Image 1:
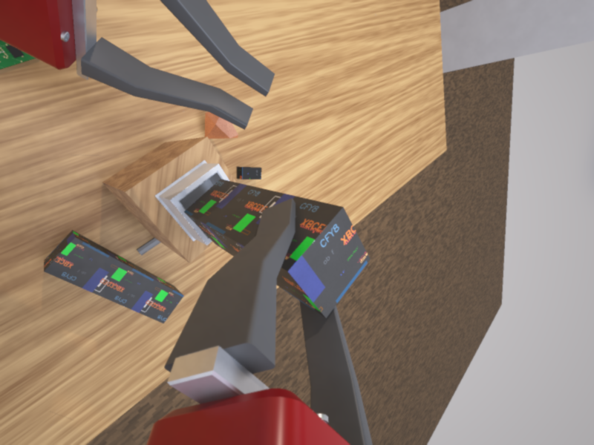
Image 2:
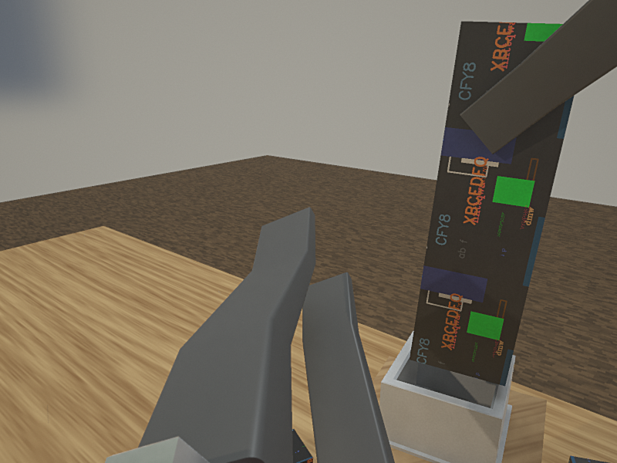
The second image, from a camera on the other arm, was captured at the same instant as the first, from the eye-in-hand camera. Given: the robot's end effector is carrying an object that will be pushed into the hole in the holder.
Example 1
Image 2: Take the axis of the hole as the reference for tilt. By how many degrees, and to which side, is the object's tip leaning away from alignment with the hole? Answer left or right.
3 degrees, left
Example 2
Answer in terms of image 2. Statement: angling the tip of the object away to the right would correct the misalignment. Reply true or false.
true
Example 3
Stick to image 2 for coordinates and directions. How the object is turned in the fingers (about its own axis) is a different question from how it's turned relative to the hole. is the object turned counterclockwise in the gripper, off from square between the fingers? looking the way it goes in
yes
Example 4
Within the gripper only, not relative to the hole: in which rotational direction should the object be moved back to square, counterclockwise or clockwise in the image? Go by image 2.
Clockwise
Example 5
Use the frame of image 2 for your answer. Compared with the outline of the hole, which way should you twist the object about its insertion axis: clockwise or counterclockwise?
Twist it clockwise.
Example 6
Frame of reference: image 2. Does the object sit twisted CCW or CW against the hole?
It sits twisted 5° CCW.
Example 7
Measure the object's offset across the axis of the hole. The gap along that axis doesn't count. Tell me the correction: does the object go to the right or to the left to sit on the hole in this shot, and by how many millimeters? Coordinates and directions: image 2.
To the left, 3 millimeters
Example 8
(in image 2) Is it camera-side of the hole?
No.
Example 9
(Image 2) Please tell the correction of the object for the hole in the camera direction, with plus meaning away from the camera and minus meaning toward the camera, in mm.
-4 mm
